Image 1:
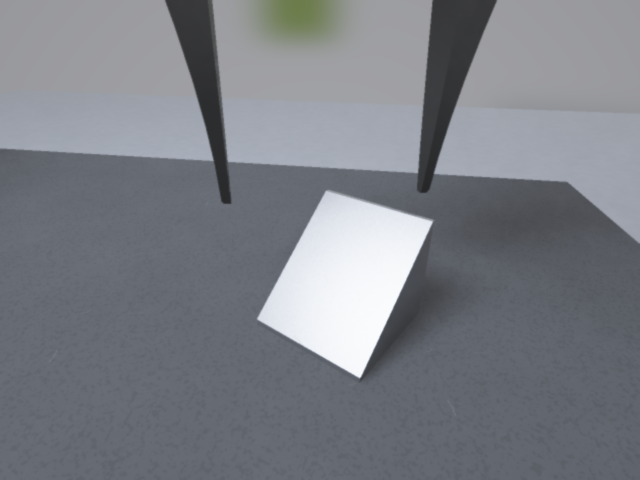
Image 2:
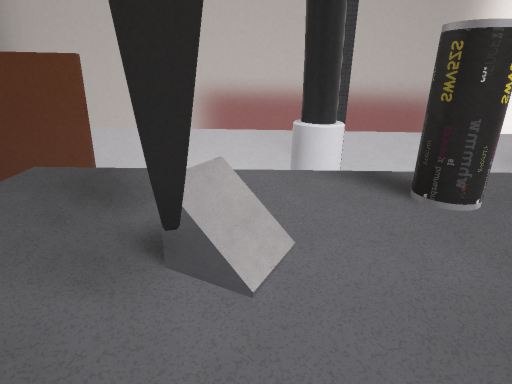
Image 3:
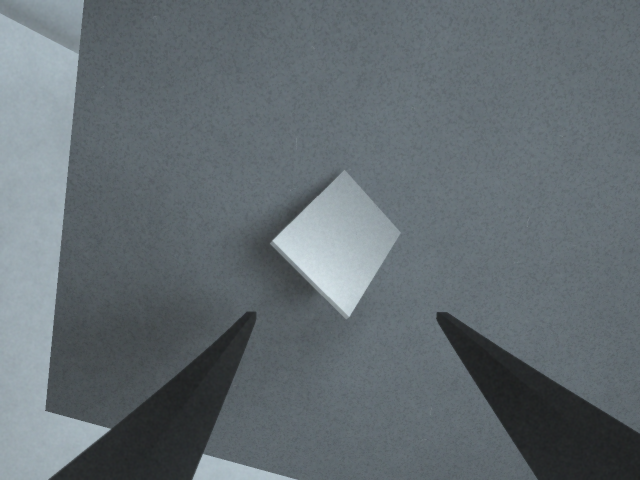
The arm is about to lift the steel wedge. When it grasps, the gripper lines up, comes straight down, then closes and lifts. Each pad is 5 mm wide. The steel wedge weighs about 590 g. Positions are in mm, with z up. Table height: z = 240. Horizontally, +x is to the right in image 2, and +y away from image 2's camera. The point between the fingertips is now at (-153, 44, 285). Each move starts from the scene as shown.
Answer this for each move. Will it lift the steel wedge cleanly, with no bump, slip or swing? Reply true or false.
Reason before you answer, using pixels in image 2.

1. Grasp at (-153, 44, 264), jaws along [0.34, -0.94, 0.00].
Open fingertips: (155, 194) and (173, 276)
Their height above the table: 24 mm
Way in: clear.
The fingers overlap it by 24 mm from their tips.
They meet a corner or a slope.
That's too steep for friction to hold.
Answer: false

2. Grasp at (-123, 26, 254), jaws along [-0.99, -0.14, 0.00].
Open fingertips: (115, 270) and (317, 258)
Their height above the table: 14 mm
Way in: clear.
The fingers overlap it by 6 mm from their tips.
They meet a corner or a slope.
That's too steep for friction to hold.
Answer: false

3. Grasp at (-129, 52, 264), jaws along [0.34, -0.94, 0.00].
Open fingertips: (197, 191) and (240, 265)
Their height above the table: 24 mm
Way in: clear.
The fingers overlap it by 24 mm from their tips.
They meet a corner or a slope.
That's too steep for friction to hold.
Answer: false

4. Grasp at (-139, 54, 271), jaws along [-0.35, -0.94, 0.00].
Open fingertips: (135, 247) and (232, 181)
Their height above the table: 31 mm
Way in: clear.
The fingers overlap it by 17 mm from their tips.
Width at the pads: 54 mm
Once gripped, the pads press on it head-on.
Weight: about 590 g
Center of mass: (222, 226), 11 mm horizontally from the middle of where it's gripped
The pads can hold that.
Answer: true
